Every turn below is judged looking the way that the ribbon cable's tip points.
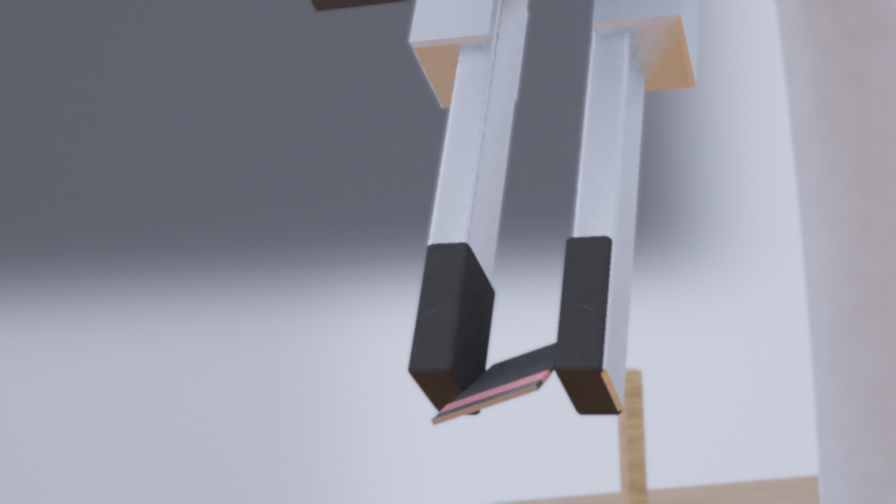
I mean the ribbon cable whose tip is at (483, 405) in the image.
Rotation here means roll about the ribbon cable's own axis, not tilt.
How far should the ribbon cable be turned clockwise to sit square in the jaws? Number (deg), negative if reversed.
-18
